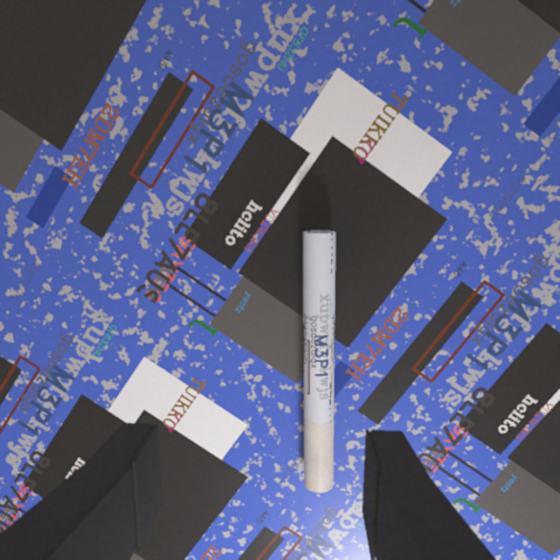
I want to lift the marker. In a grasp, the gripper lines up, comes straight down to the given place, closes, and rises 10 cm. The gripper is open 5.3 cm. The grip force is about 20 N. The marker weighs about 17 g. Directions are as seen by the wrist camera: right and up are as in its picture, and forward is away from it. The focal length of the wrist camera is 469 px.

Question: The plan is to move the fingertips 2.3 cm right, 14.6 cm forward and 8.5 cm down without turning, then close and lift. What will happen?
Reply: The fingers miss it, and close on air.

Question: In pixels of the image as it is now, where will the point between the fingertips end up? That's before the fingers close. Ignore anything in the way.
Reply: (311, 513)
